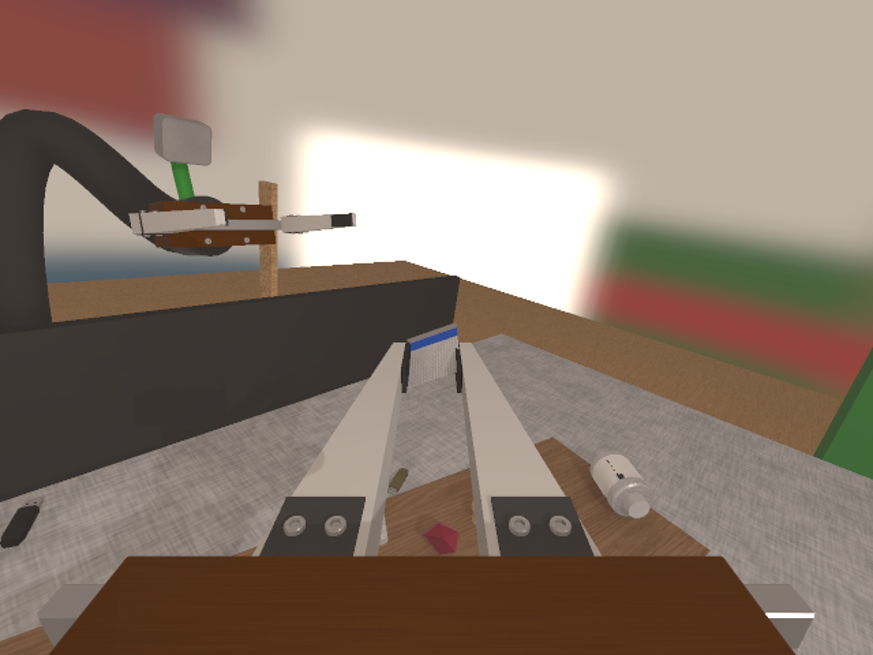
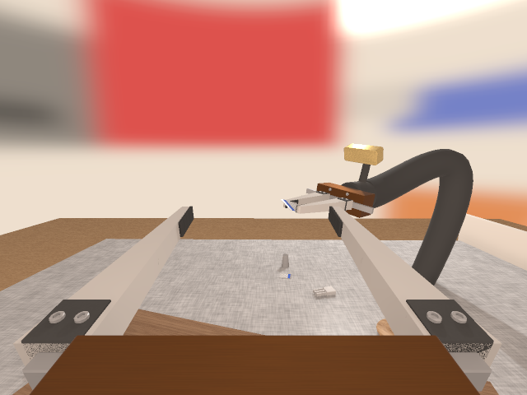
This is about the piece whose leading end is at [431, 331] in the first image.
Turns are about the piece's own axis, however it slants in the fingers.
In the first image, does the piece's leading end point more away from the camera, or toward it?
Away
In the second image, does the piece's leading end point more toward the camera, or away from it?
Toward
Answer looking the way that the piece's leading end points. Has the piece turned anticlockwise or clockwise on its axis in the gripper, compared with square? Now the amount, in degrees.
Anticlockwise, 22.6°
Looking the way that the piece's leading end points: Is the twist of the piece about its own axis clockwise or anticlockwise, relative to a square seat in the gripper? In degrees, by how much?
Anticlockwise, 22.6°
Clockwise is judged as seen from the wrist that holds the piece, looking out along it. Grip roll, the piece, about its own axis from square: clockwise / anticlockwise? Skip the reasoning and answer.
Anticlockwise
